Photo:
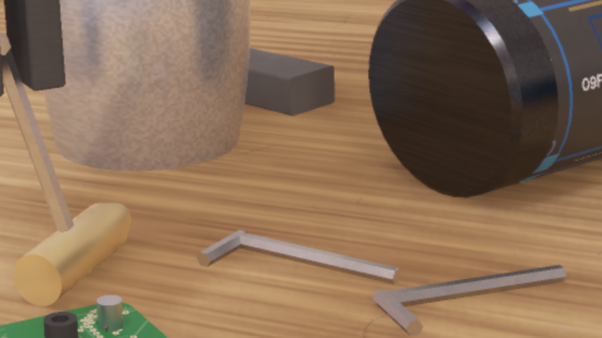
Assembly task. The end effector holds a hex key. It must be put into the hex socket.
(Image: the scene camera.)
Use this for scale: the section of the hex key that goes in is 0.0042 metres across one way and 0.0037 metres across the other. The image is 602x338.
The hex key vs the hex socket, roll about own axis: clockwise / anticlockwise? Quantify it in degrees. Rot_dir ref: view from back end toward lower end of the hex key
Can't tell exactly from this view: somewhere between 29° clockwise and 3° anticlockwise. I'd look again from closer, or from another side.
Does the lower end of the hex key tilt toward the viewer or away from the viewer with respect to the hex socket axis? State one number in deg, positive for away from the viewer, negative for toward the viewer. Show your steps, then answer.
If it were straight, the hex key would be seen about 69° from end-on
It's seen about 64° from end-on
Its back end leans 69 - 64 = 5° toward the viewer, so its lower end points away from the viewer
=> 5
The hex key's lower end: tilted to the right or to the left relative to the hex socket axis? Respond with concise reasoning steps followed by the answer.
Lower end at (65, 227)
30 mm back along its center line: (22, 109)
If it were straight, that would be at (57, 99)
The difference has a component of 34.9 px to the left
At about 4.59 px/mm, that's 34.9 / 4.59 = 7.6 mm
Its back end leans asin(7.6 / 30) = 15° that way, so its lower end points to the right
=> right
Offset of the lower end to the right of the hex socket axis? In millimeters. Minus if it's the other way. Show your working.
Lower end at (65, 227), hex socket at (60, 318)
Gap along the axis ≈ 21.5 mm
Pushed straight in, it lands at (71, 316)
Its miss has a component of 11.4 px to the right
Scale that way ≈ 4.41 px/mm
Offset = 11.4 / 4.41 = 2.6 mm
=> 2.6
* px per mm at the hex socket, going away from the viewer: 1.9
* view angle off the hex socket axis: 66°
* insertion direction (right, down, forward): [0.07, 0.97, 0.24]
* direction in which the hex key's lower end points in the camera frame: [0.32, 0.89, 0.32]
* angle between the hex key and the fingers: 16°
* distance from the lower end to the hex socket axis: 2.7 mm
